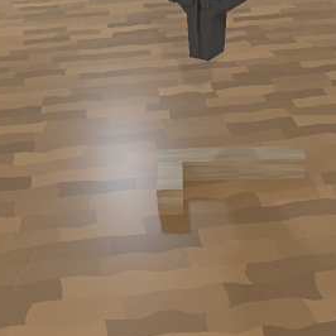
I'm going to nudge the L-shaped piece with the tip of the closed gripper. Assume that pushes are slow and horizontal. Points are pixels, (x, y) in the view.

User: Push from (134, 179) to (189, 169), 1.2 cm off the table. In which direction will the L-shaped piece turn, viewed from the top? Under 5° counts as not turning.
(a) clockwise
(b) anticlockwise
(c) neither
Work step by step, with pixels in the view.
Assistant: In the view, it goes mostly right.
The center of mass is at (216, 168).
The push's line passes through the center of mass.
Pushing right, through the center of mass, slides it with almost no turn.
Answer: c
